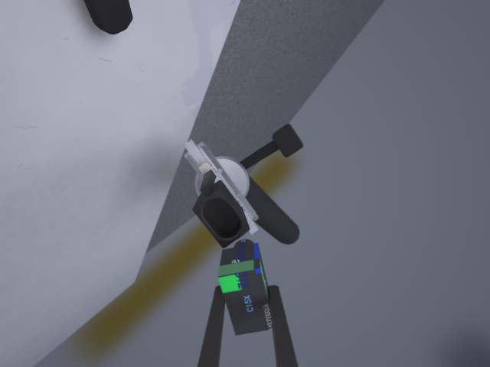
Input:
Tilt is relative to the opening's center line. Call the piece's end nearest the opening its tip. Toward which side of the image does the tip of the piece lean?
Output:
Right
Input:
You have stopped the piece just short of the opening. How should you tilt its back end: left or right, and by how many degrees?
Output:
Right, 6.5°
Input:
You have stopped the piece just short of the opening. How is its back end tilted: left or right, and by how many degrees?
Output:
Left, 6.5°
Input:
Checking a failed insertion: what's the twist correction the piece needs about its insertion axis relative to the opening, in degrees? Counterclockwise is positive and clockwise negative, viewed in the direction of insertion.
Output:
22.8°
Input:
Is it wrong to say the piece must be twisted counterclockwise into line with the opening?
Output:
No
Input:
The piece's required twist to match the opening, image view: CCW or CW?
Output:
CCW
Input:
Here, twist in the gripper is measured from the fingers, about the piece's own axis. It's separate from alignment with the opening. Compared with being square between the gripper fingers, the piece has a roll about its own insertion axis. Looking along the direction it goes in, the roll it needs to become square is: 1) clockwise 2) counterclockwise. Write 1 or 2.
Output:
1
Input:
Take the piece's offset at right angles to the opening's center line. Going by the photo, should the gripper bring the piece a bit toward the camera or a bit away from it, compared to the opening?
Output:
A bit toward the camera, 25 mm.
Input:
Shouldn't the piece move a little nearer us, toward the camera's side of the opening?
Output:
Yes
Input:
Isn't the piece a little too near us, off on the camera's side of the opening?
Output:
No
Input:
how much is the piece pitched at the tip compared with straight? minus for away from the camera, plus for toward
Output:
+8.5°
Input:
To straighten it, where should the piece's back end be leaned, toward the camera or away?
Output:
It should be leaned toward the camera.
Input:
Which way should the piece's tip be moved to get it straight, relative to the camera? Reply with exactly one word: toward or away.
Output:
away
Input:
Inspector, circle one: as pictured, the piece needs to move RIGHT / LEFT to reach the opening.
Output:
Left
